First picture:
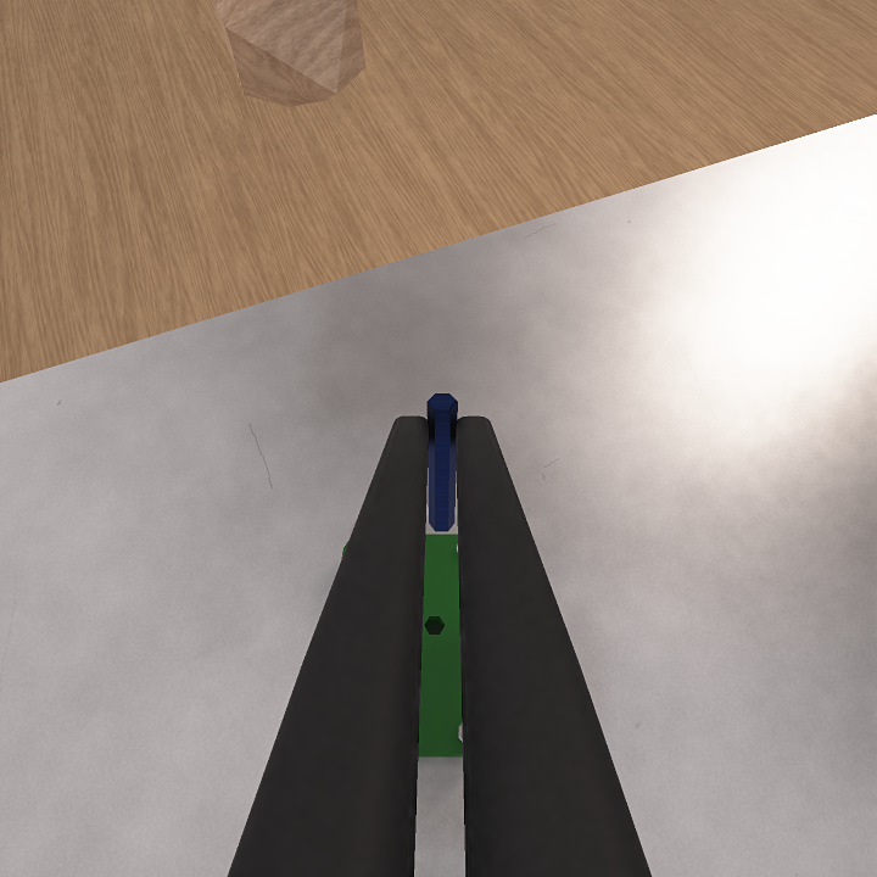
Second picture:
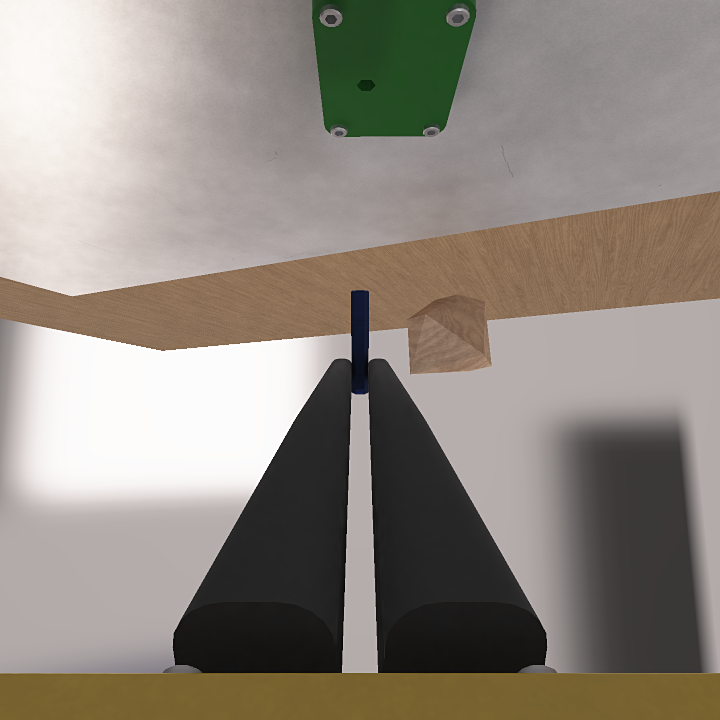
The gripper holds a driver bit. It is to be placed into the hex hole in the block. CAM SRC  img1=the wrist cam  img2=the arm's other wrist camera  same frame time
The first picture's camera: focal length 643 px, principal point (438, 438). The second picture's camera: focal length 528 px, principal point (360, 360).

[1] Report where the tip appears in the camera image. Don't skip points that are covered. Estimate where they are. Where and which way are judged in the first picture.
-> (441, 523)
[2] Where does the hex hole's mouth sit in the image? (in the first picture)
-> (434, 625)
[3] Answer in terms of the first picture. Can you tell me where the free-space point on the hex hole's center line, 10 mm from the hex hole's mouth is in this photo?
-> (434, 616)
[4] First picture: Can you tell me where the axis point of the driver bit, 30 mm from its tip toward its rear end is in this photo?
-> (442, 417)
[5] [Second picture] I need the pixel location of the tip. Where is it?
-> (360, 290)
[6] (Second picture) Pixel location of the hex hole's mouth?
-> (366, 85)
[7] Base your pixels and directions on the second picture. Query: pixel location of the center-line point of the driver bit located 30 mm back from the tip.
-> (360, 381)
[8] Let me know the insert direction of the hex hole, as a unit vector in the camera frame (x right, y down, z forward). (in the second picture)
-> [-0.01, -0.99, 0.15]
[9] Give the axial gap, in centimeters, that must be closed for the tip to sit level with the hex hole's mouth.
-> 7.08 cm
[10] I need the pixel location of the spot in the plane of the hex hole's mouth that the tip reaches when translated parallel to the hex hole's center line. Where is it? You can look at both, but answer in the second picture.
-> (358, 90)
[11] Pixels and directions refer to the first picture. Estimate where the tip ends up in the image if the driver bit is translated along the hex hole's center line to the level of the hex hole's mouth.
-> (442, 616)
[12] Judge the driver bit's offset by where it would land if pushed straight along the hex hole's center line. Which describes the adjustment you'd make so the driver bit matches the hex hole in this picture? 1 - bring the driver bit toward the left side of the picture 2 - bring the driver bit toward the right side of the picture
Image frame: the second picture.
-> 2
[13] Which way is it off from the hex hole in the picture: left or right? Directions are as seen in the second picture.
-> Left
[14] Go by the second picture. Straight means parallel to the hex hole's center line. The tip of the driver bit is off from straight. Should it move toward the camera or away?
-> away
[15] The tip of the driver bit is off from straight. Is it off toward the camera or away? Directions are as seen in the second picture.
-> toward
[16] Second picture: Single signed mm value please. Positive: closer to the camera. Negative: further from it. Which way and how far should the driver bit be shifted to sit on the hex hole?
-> 2.8
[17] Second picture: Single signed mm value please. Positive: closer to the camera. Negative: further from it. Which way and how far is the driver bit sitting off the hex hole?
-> -2.8
